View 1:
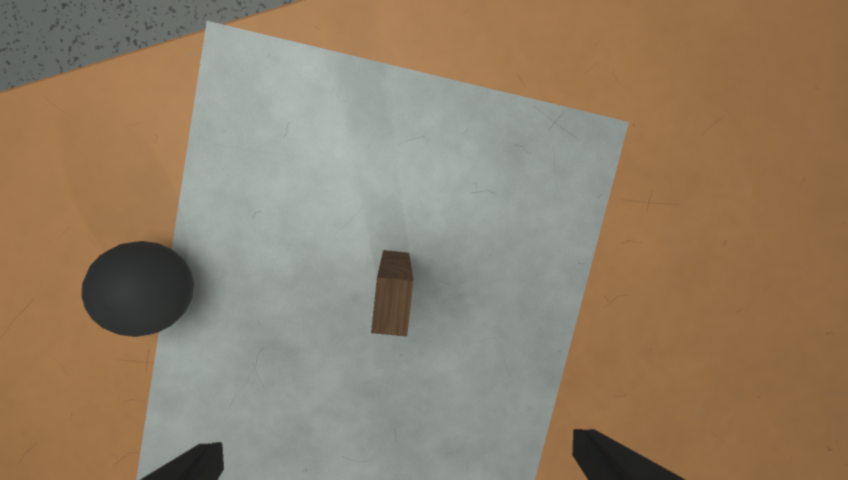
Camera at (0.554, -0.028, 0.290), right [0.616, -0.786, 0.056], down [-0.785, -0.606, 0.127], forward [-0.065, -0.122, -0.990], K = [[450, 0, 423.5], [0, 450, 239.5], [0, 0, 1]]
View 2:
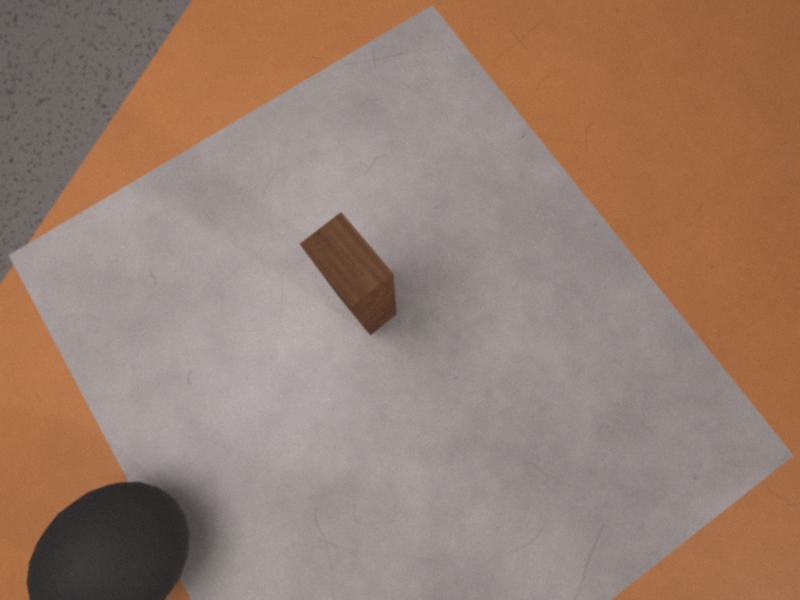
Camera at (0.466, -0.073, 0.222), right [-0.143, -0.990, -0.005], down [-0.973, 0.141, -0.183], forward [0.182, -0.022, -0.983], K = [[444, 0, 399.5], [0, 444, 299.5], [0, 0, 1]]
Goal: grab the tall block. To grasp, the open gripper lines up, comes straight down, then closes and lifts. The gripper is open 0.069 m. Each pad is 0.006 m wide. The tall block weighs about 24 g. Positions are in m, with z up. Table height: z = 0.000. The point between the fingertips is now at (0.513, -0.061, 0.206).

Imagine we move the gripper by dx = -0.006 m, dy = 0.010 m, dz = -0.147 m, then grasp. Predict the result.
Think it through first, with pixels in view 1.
Open fingertips: (311, 282) and (444, 280)
Their height above the table: 0.059 m
Way in: clear.
The fingers overlap it by 0.026 m from their tips.
Width at the pads: 0.019 m
Once gripped, the pads press on it head-on.
Weight: about 24 g
Center of mass: (393, 286), 0.007 m horizontally from the middle of where it's gripped
The pads can hold that.
Answer: It's held firmly, and lifts cleanly.

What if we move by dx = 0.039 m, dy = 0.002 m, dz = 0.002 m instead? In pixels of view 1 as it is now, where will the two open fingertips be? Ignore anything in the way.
(334, 294) and (696, 287)
